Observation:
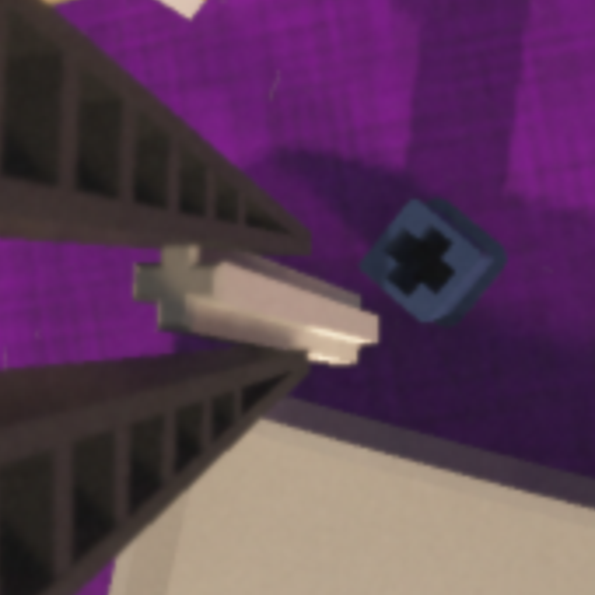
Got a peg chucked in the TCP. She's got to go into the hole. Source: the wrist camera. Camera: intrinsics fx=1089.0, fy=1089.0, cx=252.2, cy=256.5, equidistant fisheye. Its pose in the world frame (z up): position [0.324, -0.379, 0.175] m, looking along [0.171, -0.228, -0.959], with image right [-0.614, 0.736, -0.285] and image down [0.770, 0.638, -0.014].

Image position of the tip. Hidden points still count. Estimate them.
[347, 329]

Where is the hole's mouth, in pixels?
[419, 260]

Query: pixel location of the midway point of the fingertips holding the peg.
[277, 301]

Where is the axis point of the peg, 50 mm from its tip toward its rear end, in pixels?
[194, 286]

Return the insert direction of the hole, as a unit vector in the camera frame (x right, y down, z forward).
[0.28, 0.01, 0.96]

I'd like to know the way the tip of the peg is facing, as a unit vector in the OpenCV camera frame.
[0.37, 0.14, 0.92]

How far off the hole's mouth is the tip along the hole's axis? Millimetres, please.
Can't tell exactly from nearly end-on: probably 0 to 7 mm. A side view would settle it.

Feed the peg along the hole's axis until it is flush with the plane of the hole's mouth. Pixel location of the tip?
[348, 329]

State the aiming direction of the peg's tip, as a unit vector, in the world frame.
[0.04, 0.15, -0.99]

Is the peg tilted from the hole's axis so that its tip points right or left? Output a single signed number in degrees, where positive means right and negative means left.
+5

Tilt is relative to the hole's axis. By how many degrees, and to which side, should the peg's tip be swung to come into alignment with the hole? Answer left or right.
5 degrees, left

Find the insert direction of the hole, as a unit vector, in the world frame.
[0.00, 0.00, -1.00]

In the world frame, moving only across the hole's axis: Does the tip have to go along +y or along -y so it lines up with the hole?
+y

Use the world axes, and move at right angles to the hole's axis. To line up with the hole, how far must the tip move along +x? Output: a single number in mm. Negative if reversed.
-13

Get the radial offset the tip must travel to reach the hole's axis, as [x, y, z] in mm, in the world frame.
[-13.5, 1.5, 0.0]

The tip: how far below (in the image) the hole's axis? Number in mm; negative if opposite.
+9

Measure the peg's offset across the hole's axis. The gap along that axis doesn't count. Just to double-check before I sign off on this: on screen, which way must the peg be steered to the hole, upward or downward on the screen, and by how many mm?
Upward, 9 mm

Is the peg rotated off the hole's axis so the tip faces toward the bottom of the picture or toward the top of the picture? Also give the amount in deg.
Down, 7°

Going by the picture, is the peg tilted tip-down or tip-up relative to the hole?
tip-down

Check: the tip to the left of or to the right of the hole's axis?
Left

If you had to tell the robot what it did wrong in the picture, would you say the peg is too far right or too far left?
I'd say it's too far left.
